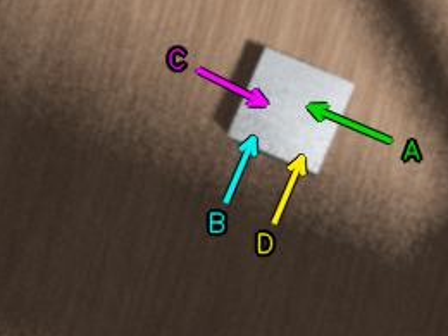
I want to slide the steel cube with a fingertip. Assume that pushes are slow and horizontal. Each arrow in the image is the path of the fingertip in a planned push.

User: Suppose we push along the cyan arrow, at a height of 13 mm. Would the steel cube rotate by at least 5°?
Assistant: Yes.
